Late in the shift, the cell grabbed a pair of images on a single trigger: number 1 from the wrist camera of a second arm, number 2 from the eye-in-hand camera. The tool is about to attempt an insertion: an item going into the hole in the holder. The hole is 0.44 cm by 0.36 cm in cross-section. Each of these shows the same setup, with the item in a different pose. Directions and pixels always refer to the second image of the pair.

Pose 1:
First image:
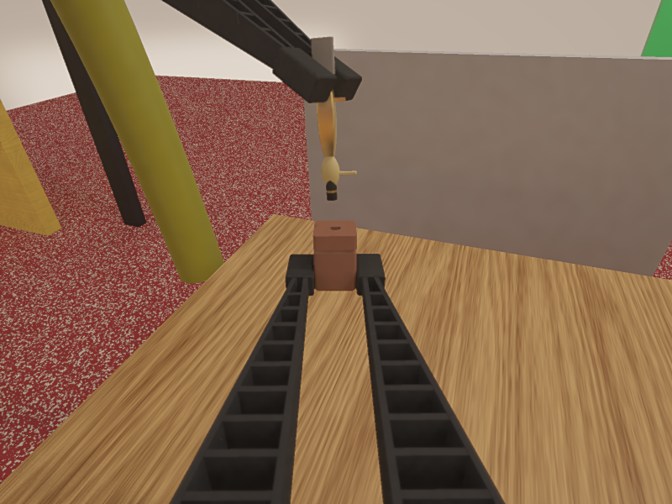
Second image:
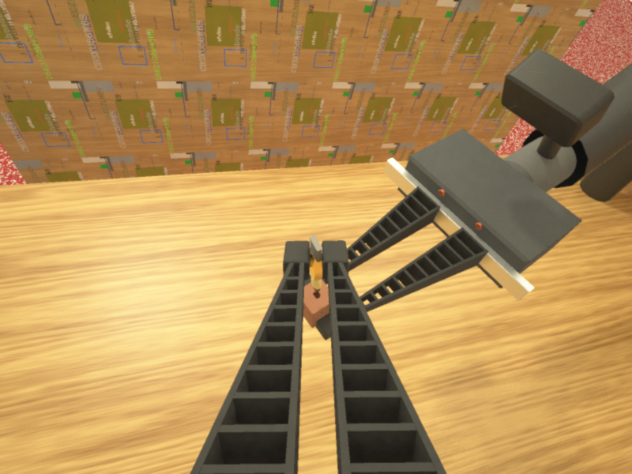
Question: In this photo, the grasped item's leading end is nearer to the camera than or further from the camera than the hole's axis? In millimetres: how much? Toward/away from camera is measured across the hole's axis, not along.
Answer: 1.5 mm nearer
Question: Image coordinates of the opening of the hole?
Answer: (316, 295)
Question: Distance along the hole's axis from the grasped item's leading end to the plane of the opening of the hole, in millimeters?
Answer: 11.0 mm

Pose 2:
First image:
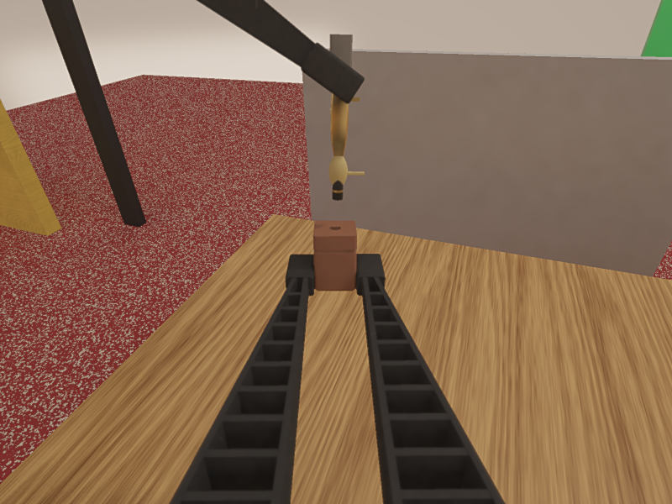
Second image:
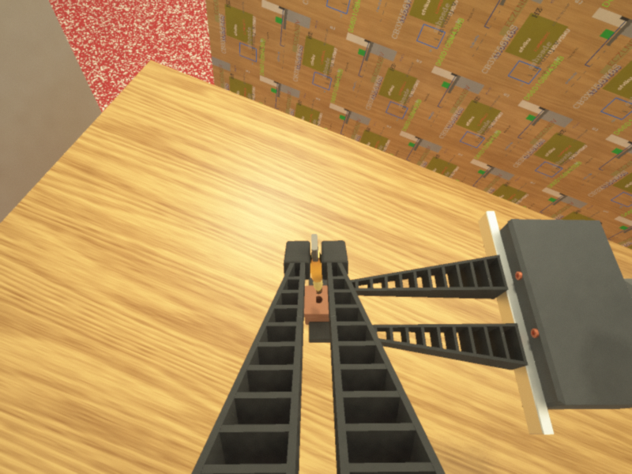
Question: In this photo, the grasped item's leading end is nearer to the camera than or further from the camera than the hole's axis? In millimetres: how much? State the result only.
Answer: 1.0 mm further
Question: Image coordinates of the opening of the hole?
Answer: (318, 299)
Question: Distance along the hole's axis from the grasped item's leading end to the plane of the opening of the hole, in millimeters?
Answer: 11.5 mm
